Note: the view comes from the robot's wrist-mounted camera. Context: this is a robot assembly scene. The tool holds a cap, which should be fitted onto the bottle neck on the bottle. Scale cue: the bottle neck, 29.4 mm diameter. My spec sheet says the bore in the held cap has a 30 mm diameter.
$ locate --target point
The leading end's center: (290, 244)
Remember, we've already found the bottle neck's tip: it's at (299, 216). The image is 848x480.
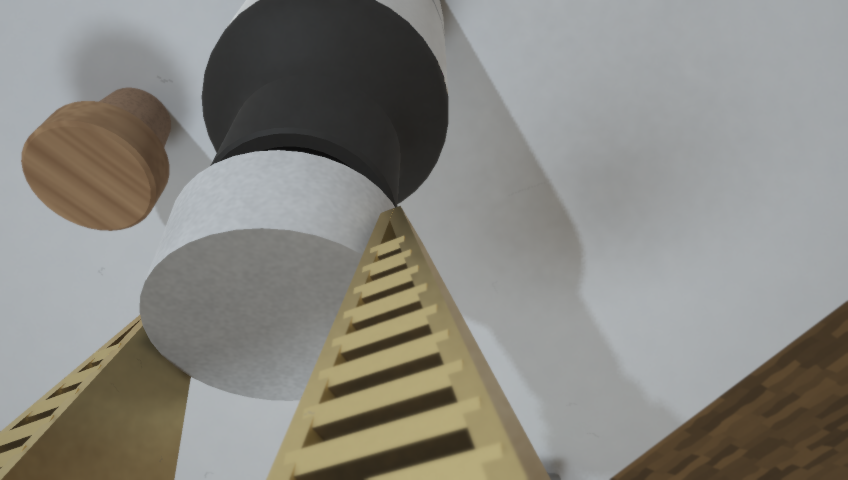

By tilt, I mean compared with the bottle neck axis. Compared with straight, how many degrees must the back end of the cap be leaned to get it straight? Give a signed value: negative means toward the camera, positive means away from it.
-4°
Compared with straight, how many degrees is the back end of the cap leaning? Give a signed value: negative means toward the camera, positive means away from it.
+4°
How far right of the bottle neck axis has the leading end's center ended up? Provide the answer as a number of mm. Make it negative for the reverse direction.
-0.1
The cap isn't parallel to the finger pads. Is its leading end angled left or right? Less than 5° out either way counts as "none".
none
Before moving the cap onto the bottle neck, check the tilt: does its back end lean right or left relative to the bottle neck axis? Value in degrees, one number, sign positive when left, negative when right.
-4
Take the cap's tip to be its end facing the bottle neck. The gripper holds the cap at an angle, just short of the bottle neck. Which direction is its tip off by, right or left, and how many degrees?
Left, 4 degrees
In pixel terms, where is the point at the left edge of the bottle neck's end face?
(205, 191)
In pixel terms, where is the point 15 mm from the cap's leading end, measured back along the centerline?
(278, 326)
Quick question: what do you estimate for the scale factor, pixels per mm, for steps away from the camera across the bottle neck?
5.3
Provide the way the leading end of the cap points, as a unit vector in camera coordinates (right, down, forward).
[-0.05, -0.68, 0.73]
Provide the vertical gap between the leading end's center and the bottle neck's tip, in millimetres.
7.0 mm
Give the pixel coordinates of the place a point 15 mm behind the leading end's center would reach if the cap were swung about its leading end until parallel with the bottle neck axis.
(270, 318)
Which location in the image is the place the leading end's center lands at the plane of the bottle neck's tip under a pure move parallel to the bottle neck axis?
(298, 216)
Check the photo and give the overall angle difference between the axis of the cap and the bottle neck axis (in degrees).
6°
